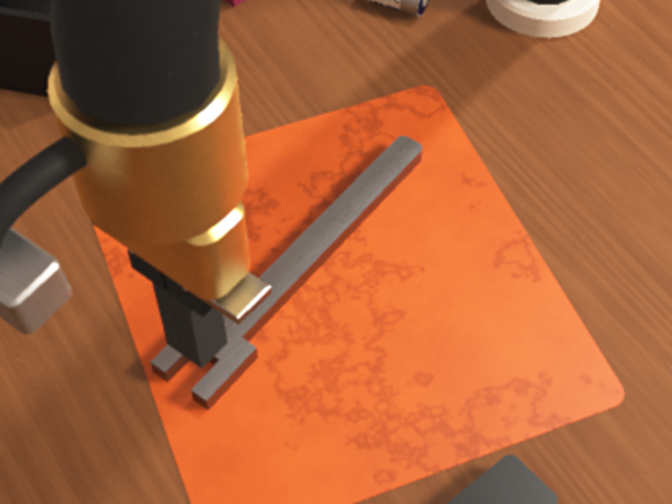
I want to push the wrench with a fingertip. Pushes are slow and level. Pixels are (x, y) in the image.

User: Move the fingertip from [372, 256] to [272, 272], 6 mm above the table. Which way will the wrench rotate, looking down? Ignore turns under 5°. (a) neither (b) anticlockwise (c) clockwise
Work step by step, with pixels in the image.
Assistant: In the image, it goes mostly left.
The center of mass is at [294, 268].
The push's line passes through the center of mass.
Pushing left, through the center of mass, slides it with almost no turn.
Answer: a
